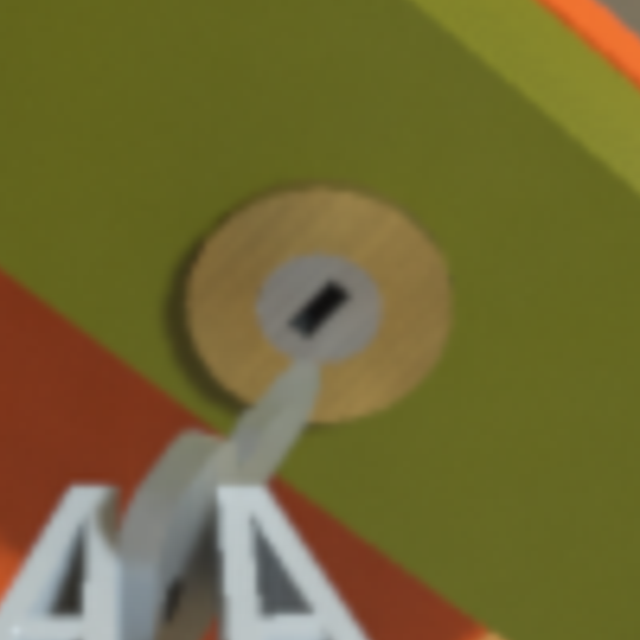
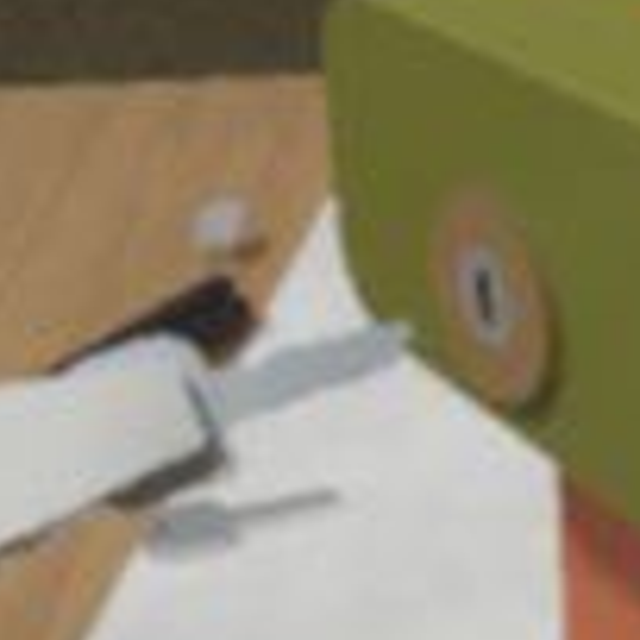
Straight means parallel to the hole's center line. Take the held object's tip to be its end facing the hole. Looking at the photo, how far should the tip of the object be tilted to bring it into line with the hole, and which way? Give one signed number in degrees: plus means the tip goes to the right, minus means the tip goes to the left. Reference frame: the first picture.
-17.3°
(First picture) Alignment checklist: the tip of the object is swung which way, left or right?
right
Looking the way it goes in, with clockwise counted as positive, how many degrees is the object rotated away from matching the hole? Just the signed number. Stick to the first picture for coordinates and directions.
-38.6
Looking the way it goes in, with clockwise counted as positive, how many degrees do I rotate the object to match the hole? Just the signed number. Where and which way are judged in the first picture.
+38.6
